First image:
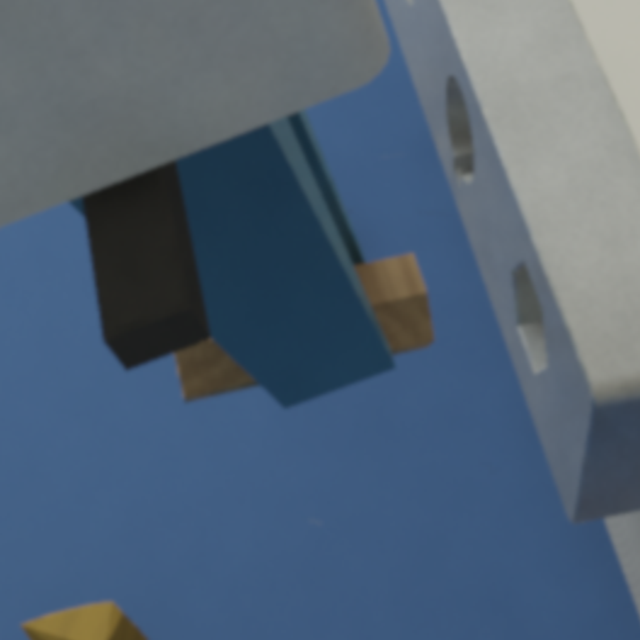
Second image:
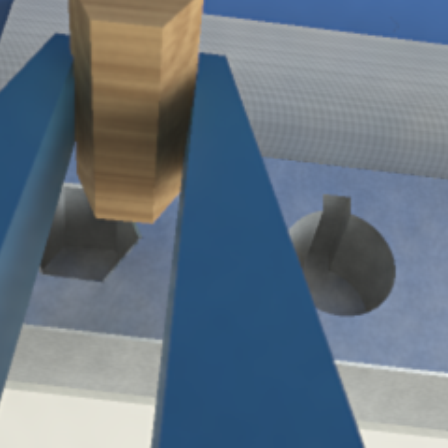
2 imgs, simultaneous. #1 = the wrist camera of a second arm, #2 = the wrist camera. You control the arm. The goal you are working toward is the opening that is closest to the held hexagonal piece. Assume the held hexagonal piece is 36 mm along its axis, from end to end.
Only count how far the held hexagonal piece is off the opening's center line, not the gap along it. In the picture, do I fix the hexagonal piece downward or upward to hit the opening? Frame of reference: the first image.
Fix it downward in the picture.
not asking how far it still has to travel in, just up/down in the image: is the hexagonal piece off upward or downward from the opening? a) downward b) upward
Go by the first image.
b
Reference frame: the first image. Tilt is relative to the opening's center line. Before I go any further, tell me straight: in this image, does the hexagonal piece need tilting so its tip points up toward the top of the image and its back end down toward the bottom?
No
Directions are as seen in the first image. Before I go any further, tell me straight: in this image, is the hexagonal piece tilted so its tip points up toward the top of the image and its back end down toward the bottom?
Yes
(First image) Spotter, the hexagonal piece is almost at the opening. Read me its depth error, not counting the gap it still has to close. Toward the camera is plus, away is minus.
-4.2 mm
